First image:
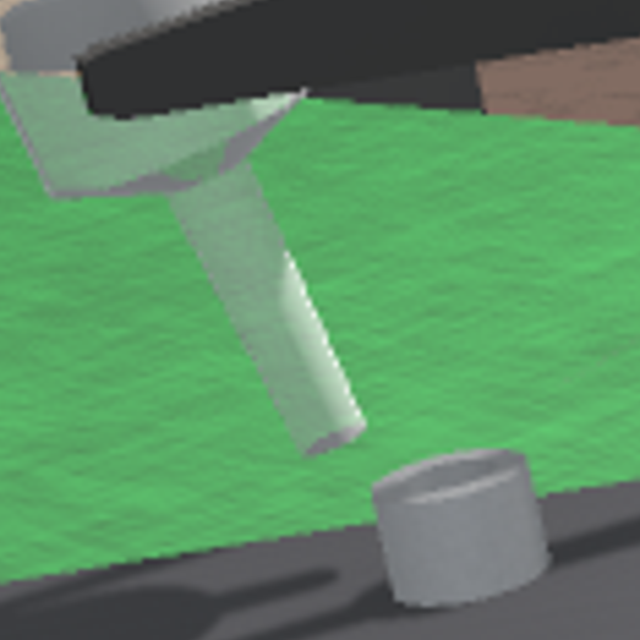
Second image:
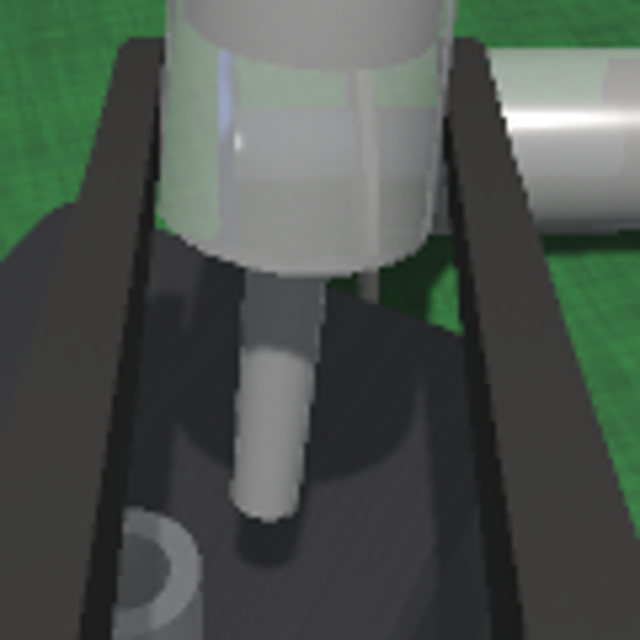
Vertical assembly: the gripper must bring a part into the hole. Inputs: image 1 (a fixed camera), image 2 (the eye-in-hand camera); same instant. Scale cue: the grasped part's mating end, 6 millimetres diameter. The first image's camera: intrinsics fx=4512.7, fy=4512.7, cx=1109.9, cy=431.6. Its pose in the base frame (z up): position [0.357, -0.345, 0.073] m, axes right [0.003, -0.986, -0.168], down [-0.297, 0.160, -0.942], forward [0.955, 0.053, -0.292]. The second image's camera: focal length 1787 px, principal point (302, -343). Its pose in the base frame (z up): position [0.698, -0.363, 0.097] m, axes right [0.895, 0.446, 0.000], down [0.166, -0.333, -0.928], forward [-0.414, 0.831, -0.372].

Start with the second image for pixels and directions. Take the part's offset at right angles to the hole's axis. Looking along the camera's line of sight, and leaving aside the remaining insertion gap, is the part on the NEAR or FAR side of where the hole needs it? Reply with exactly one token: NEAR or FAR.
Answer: FAR
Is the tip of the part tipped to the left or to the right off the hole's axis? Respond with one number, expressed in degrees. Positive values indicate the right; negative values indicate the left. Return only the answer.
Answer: -6
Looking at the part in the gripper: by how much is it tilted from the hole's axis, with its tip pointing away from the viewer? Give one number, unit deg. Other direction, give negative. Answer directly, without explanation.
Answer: -11
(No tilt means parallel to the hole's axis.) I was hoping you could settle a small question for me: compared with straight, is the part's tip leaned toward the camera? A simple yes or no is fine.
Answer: Yes
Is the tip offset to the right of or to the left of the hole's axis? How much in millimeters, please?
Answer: Right, 10.2 mm
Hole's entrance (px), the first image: (449, 475)
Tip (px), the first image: (334, 440)
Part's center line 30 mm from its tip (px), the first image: (141, 43)
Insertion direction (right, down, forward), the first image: [0.17, 0.94, 0.29]
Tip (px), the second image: (265, 497)
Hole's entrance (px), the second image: (125, 571)
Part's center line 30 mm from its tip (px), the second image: (301, 113)
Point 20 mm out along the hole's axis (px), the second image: (114, 349)
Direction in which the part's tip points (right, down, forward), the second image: [-0.09, 0.98, 0.18]
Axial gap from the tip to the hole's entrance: 1.8 mm
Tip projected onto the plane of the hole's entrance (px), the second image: (265, 516)
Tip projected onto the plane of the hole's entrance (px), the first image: (339, 465)
